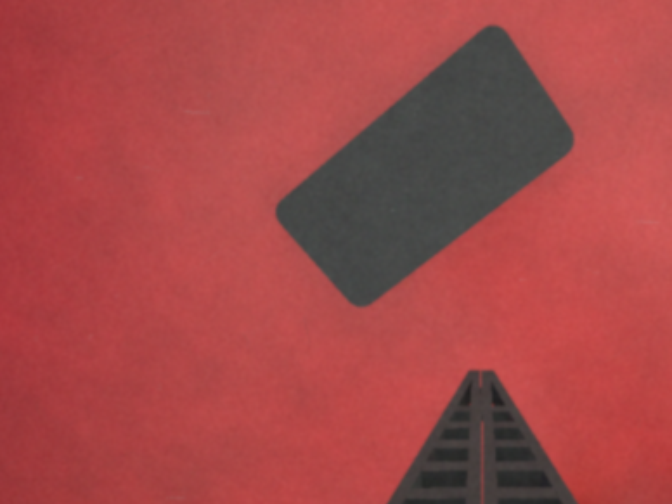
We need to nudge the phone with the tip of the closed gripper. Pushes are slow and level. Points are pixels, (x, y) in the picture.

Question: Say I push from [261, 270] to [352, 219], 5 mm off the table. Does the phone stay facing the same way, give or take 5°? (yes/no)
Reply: yes
